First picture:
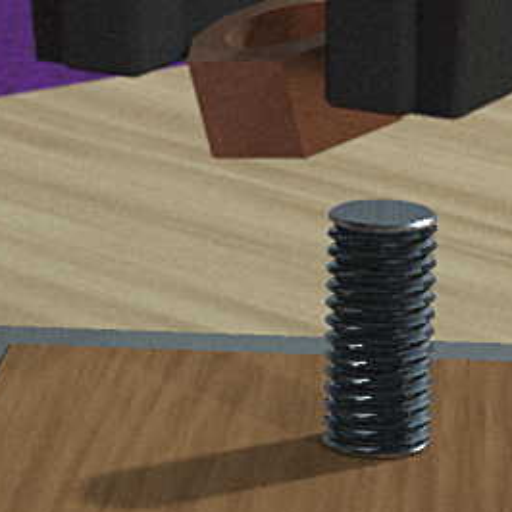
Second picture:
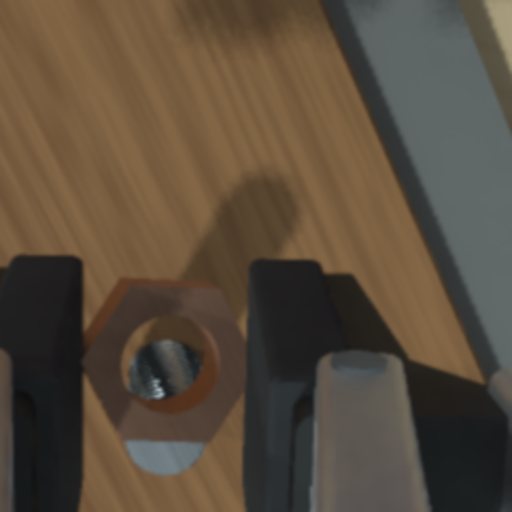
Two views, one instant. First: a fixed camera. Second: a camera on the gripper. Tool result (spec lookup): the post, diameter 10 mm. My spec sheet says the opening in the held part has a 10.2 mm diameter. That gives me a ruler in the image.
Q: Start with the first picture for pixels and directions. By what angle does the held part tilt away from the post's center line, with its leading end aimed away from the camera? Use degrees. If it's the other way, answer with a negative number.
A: 6
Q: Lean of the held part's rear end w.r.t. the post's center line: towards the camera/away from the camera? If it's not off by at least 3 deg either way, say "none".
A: towards
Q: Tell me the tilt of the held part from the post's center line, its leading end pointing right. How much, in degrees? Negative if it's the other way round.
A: 14
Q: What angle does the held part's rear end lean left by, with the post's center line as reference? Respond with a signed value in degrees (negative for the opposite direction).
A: 14
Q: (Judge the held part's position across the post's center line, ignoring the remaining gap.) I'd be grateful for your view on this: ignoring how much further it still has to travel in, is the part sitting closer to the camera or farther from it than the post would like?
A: closer
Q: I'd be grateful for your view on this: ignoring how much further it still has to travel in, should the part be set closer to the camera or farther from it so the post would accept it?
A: farther
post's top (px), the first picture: (382, 211)
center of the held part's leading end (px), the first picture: (310, 121)
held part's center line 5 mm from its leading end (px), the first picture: (296, 64)
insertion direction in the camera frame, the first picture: [-0.03, 0.94, 0.33]
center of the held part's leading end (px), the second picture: (158, 353)
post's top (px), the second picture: (165, 439)
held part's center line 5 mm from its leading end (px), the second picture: (165, 359)
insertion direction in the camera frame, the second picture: [-0.02, -0.34, 0.94]
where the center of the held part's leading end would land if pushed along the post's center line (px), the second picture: (159, 319)
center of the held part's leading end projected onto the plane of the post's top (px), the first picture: (308, 250)
